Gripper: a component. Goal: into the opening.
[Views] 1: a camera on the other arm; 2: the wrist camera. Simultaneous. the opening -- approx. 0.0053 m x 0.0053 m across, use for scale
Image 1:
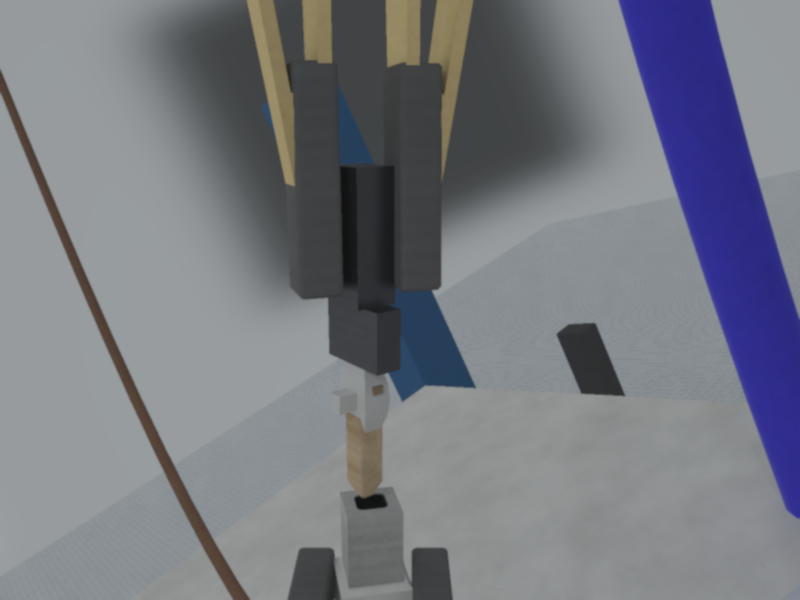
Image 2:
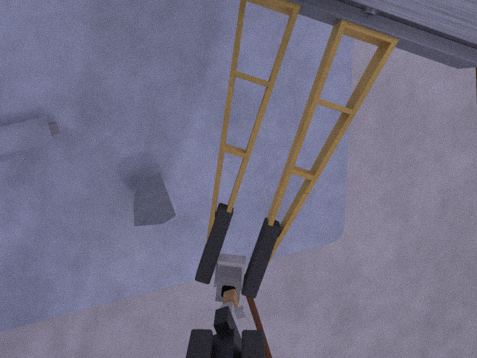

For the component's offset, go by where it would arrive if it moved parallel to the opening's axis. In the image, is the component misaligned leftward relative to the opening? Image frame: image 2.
No
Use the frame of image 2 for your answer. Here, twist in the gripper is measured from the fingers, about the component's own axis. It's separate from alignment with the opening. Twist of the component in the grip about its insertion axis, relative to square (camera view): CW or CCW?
CCW
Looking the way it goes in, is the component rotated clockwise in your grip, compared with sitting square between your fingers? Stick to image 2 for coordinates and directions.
No
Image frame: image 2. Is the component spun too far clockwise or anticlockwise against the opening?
anticlockwise
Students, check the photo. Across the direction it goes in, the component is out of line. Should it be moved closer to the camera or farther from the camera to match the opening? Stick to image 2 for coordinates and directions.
Farther
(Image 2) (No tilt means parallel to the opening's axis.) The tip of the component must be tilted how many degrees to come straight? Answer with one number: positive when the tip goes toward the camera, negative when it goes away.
+2°
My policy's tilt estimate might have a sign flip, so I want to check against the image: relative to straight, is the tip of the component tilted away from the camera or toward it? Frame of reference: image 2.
The tip is tilted away from the camera.
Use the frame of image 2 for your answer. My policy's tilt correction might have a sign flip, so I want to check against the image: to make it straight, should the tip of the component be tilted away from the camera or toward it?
The tip should be tilted toward the camera.
